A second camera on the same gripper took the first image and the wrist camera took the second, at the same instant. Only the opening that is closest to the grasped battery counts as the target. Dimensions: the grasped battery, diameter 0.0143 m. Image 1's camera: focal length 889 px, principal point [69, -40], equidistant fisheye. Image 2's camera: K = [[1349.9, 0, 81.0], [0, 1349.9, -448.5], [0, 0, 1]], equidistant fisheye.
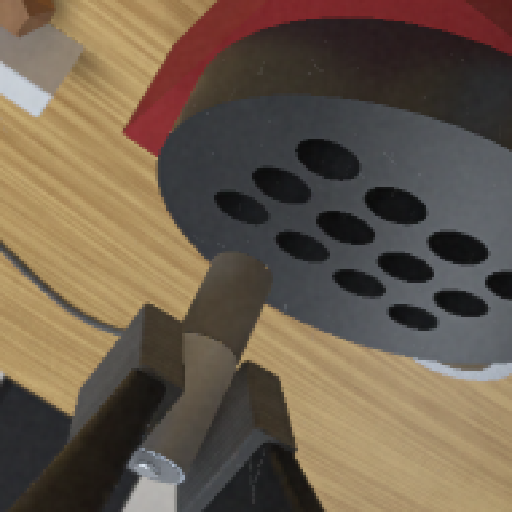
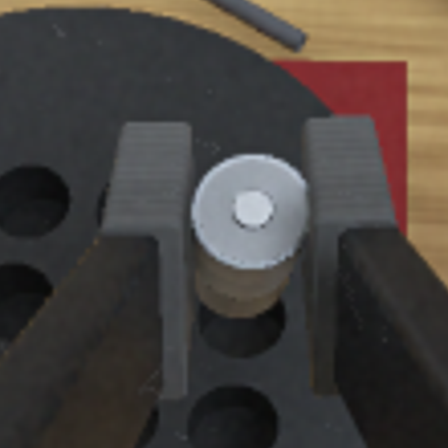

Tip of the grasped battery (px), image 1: [243, 271]
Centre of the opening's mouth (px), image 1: [281, 186]
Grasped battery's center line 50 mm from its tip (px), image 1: [148, 466]
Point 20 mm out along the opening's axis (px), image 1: [248, 258]
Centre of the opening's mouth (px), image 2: [242, 317]
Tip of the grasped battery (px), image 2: [239, 273]
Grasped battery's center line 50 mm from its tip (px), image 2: [252, 210]
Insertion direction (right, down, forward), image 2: [0.11, 0.76, 0.64]
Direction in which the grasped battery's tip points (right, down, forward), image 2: [0.08, 0.63, 0.77]
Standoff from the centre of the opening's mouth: 23.5 mm
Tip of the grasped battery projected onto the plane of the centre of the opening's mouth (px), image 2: [241, 318]
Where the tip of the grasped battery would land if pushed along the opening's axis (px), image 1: [282, 186]

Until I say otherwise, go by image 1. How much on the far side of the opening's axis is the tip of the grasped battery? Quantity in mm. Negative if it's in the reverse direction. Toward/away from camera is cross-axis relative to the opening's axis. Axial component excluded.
0.0

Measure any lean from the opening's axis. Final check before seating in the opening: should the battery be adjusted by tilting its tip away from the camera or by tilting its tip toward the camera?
It should be adjusted by tilting its tip 11° toward the camera.

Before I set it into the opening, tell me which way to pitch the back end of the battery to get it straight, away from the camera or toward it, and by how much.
Away from the camera by 11°

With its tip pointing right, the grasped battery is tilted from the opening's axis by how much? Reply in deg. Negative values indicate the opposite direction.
-1
